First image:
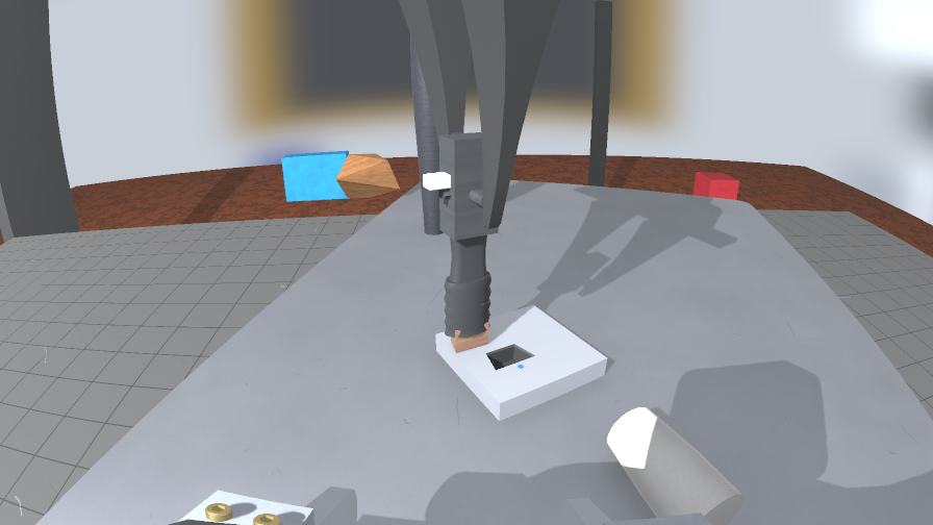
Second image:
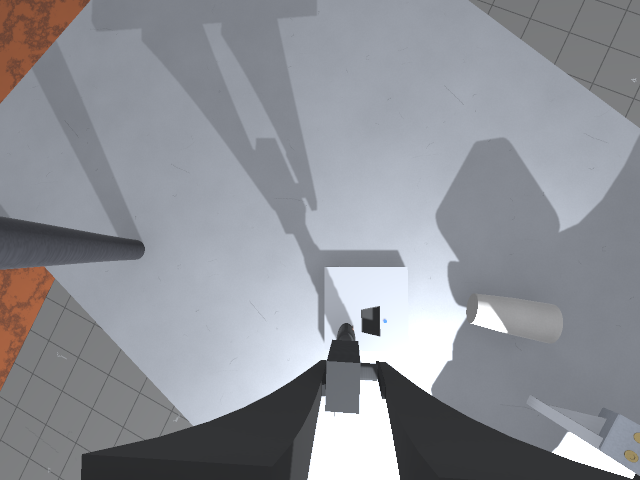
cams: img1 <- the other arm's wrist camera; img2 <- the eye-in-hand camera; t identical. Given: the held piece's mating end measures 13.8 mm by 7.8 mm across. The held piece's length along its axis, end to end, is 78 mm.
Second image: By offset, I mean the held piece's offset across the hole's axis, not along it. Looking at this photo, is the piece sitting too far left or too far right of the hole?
It's sitting too far left.

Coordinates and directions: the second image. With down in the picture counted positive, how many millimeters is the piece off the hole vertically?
9.4 mm
